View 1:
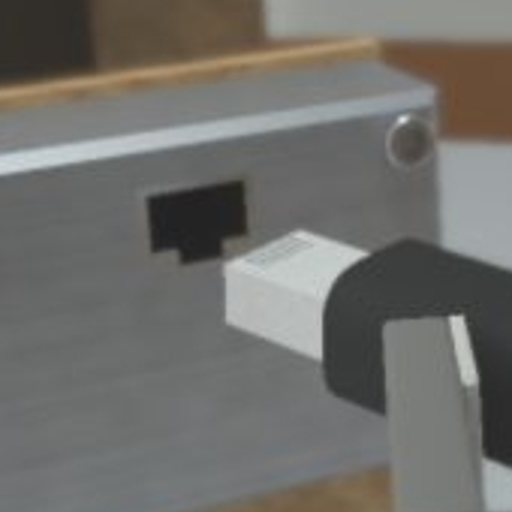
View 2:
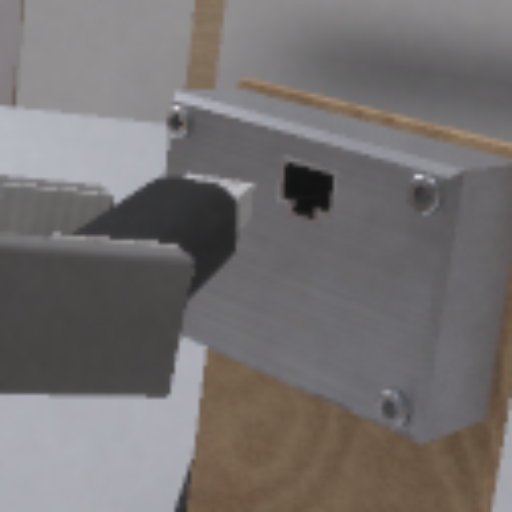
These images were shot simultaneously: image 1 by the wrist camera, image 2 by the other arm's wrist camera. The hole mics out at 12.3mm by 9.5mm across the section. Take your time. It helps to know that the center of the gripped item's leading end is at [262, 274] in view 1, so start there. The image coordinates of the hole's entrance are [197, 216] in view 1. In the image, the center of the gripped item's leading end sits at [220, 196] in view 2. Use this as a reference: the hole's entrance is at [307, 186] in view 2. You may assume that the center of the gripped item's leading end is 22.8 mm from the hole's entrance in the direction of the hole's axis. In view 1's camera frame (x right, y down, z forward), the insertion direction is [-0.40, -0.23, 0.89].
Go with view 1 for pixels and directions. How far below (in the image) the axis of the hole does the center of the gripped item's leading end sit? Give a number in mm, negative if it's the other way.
0

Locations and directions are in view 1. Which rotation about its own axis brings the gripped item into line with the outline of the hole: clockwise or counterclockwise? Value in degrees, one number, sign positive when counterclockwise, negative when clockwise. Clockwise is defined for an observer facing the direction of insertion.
0.0

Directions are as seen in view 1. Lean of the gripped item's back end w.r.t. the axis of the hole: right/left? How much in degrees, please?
right, 27.2 deg

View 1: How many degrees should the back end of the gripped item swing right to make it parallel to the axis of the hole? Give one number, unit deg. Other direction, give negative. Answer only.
-27.2
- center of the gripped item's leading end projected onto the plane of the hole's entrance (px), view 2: [307, 186]
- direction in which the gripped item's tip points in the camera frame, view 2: [0.24, -0.23, 0.94]

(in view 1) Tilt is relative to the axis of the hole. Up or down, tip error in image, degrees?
Up 3.6°

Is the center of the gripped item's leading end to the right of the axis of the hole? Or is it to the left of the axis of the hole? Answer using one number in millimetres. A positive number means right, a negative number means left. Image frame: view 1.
0
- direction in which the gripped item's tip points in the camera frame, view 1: [-0.77, -0.22, 0.60]
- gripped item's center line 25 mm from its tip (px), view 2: [168, 238]
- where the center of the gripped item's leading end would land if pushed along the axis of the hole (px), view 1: [197, 217]
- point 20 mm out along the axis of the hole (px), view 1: [253, 265]
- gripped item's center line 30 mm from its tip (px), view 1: [496, 360]
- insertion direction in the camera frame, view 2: [0.64, -0.05, 0.77]
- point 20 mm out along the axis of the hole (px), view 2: [232, 194]

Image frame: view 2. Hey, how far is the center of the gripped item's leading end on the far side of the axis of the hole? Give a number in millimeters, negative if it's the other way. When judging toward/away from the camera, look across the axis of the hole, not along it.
0
